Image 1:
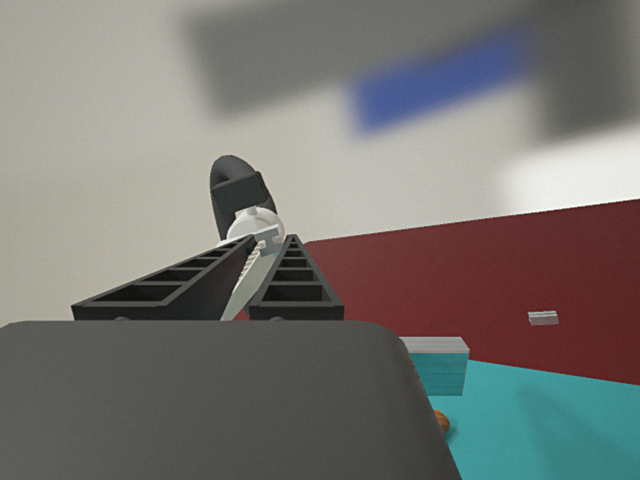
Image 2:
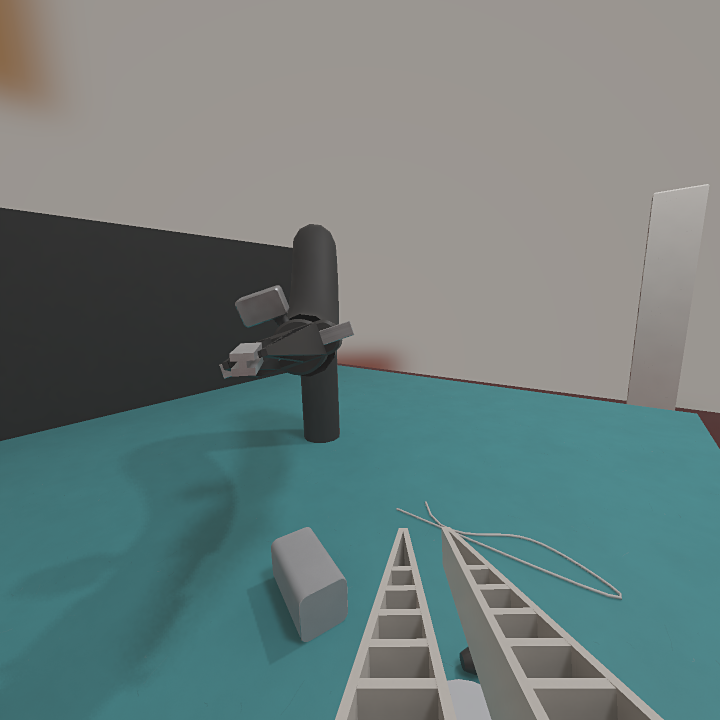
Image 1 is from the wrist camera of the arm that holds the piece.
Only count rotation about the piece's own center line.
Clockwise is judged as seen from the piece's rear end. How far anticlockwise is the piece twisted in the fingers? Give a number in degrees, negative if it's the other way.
17
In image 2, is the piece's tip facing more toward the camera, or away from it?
toward
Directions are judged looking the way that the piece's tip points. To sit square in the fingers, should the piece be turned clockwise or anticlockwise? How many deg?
clockwise, 17 degrees
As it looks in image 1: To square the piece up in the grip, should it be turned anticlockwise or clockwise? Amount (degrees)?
clockwise, 17 degrees
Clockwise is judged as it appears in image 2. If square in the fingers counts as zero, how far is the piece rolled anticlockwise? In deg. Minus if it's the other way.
-17
